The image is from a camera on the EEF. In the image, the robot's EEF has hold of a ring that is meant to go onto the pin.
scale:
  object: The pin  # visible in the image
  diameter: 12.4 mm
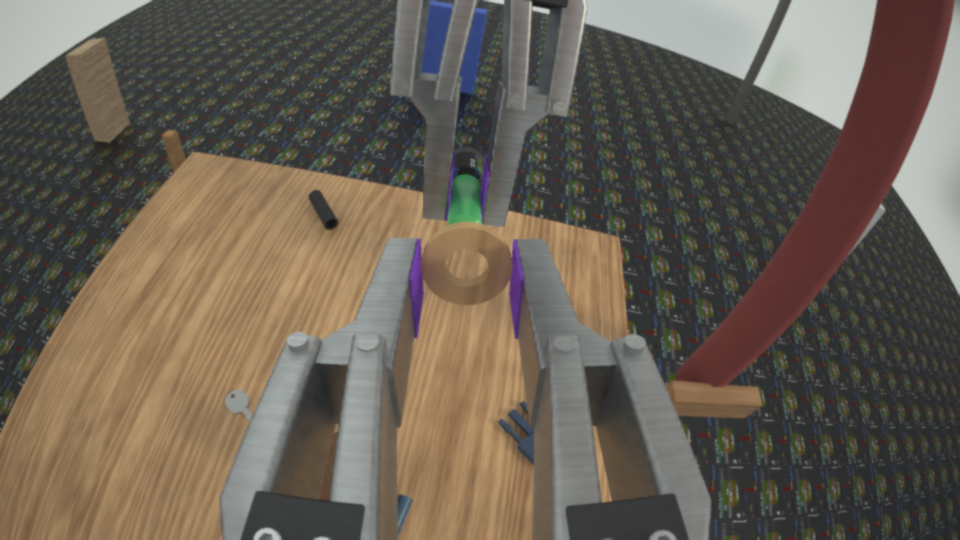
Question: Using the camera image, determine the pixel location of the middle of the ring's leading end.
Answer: (466, 261)
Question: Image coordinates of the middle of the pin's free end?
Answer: (464, 232)
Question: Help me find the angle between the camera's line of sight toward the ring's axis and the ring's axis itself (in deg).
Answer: 32°
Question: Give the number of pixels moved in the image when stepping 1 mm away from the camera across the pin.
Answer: 2.5
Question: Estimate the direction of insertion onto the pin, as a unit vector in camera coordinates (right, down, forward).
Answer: [0.00, -0.53, 0.85]
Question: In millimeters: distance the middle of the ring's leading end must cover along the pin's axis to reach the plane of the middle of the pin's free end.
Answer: 21.7 mm
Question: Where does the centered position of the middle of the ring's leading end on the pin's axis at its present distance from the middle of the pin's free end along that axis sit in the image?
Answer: (463, 265)
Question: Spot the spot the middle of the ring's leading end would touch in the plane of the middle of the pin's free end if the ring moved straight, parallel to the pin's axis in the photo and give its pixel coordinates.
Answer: (466, 228)
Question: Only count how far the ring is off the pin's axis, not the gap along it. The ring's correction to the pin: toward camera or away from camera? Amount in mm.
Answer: Away from camera, 1.7 mm.
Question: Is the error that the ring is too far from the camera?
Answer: No
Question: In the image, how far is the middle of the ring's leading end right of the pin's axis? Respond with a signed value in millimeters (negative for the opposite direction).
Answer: 0.9
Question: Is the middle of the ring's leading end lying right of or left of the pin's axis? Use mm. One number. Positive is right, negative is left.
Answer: 0.9
